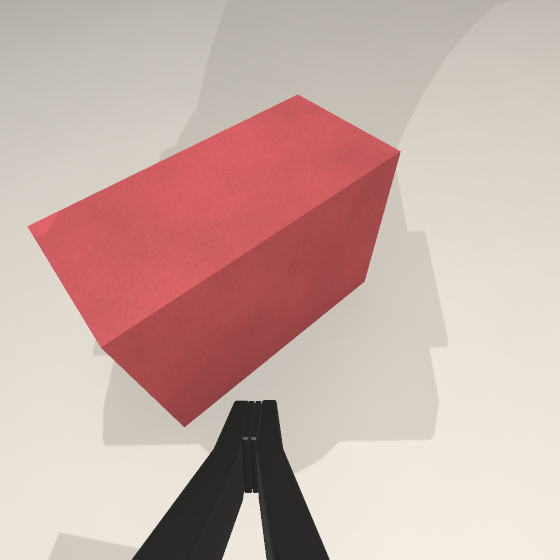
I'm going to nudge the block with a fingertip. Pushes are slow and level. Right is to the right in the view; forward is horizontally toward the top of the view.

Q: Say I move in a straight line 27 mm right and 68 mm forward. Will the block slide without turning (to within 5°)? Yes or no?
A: No

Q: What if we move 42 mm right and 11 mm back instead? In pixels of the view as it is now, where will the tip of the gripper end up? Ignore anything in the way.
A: (416, 467)

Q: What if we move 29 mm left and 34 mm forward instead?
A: (174, 321)

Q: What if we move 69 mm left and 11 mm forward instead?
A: (33, 389)
